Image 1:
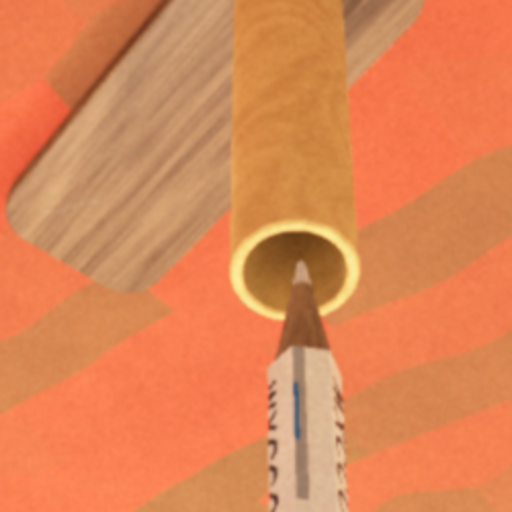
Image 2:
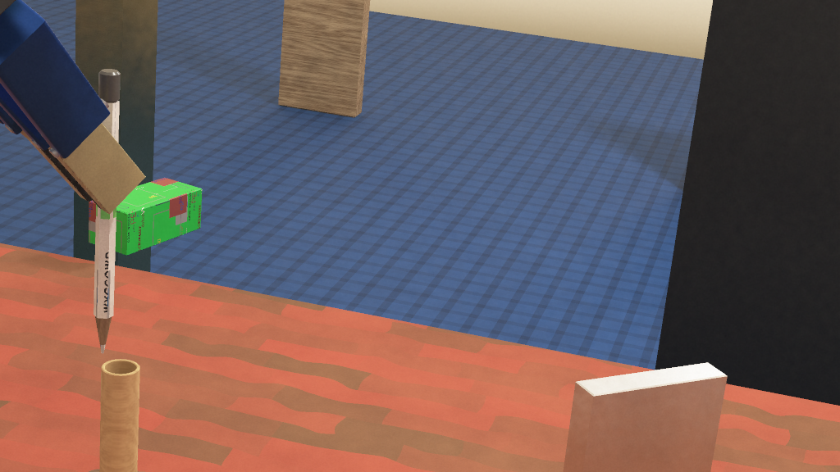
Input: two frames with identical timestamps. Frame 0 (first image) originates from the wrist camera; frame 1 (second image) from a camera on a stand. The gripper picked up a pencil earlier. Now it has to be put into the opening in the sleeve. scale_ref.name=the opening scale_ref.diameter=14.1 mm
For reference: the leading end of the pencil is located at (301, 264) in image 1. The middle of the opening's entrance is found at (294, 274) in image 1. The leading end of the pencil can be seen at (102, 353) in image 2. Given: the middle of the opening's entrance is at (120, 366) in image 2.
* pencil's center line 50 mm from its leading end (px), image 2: (105, 248)

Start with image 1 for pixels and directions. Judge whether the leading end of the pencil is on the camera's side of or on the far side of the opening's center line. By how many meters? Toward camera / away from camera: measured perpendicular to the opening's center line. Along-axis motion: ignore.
camera's side, 0.0091 m

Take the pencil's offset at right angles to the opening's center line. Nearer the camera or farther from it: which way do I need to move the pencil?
Farther from it.
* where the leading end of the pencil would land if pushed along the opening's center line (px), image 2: (102, 370)
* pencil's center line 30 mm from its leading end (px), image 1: (307, 445)
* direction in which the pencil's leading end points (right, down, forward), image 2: [-0.09, 0.94, 0.33]
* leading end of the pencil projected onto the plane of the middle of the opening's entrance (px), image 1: (299, 218)
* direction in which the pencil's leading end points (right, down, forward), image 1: [0.00, -0.82, 0.58]
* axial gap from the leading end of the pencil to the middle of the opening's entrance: 0.0087 m
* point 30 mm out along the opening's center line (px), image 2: (122, 305)

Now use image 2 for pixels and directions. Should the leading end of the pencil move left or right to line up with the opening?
right

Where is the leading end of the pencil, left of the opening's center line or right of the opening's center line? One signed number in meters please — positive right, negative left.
-0.0081
